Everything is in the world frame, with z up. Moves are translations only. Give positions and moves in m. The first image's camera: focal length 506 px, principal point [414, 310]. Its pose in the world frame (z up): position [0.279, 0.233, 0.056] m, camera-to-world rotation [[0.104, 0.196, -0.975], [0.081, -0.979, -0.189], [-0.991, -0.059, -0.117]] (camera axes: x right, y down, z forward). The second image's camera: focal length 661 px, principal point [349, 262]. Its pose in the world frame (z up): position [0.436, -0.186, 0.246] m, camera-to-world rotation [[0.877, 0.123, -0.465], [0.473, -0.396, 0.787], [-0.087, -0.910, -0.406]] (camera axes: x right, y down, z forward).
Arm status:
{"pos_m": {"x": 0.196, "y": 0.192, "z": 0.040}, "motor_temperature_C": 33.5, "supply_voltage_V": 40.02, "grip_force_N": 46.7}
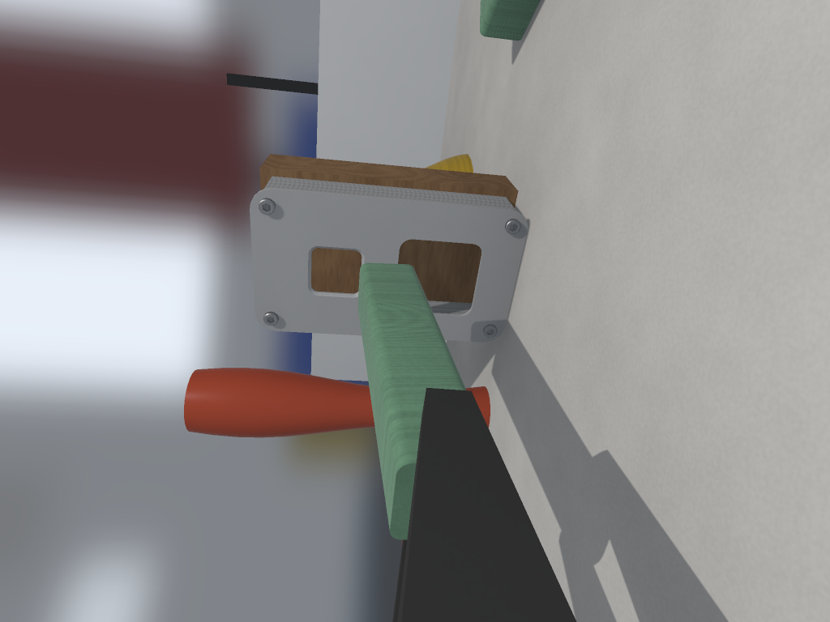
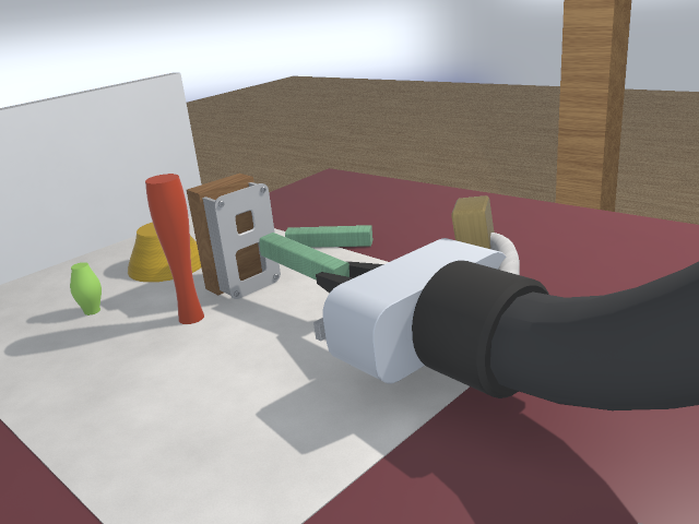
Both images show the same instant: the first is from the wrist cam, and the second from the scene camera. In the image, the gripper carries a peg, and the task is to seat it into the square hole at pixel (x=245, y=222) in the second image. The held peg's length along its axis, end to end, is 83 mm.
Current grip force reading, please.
46.7 N
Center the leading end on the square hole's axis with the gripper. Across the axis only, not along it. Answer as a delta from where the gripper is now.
{"x": -0.002, "y": -0.005, "z": 0.016}
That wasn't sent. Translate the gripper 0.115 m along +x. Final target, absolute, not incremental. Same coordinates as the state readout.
{"x": 0.311, "y": 0.192, "z": 0.040}
